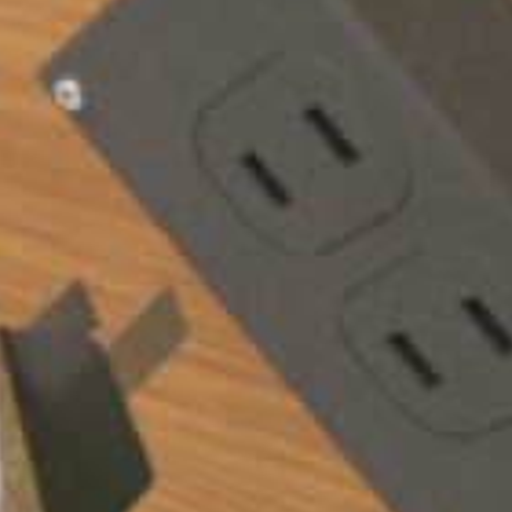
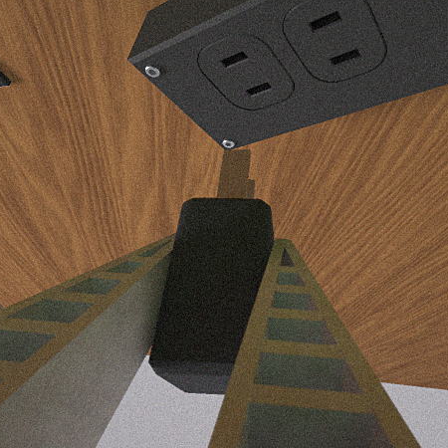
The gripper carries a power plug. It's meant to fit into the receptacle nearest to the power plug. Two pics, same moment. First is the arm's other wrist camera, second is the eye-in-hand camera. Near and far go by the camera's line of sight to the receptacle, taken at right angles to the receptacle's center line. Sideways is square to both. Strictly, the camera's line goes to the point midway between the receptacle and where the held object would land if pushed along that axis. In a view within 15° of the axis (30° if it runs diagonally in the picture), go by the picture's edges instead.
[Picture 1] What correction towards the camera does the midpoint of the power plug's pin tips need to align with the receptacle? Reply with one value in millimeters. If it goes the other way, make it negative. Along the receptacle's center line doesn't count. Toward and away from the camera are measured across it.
4

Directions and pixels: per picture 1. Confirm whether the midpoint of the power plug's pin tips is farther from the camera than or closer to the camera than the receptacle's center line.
farther

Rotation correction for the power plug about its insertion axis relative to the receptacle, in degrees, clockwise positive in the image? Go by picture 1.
-28

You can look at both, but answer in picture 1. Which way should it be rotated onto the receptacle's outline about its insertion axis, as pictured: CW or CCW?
CCW

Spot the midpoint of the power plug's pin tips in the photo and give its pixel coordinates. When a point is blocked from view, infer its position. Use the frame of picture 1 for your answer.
(131, 301)

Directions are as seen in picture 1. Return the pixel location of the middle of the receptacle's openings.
(296, 158)

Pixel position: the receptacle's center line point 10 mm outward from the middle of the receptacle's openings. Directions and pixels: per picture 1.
(249, 202)

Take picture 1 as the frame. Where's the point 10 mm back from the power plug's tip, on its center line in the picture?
(76, 356)

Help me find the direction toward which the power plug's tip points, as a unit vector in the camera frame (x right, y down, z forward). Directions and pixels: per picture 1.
[0.63, -0.49, 0.60]

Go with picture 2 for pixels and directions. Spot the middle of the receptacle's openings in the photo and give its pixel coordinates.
(247, 75)

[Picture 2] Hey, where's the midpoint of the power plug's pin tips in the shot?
(240, 166)

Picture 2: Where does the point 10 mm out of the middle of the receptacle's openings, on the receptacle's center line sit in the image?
(242, 101)

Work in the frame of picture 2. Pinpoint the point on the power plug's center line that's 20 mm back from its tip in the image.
(231, 240)

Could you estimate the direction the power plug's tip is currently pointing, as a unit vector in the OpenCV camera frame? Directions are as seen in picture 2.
[0.04, -0.79, 0.61]

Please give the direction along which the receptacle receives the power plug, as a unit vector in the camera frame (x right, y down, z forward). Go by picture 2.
[0.07, -0.80, 0.59]

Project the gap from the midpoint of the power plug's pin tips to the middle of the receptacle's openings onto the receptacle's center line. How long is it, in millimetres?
29 mm

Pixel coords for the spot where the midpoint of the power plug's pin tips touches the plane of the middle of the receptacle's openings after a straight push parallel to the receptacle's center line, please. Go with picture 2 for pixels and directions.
(253, 84)

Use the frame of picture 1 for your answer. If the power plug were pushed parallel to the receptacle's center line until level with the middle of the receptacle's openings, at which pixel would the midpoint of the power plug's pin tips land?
(275, 169)

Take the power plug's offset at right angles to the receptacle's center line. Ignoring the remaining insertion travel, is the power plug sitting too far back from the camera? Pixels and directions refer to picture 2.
Yes.

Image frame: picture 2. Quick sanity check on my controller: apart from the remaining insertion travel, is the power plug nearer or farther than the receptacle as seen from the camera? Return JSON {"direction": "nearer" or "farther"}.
{"direction": "farther"}
